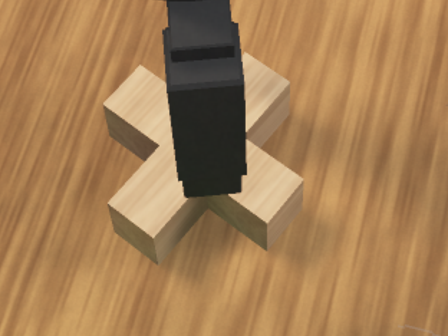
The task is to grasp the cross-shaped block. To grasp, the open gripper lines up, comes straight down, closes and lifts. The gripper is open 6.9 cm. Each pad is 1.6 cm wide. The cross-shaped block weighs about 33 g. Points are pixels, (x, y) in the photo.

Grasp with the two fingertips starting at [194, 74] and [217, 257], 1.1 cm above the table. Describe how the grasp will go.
It's held firmly, and lifts cleanly.
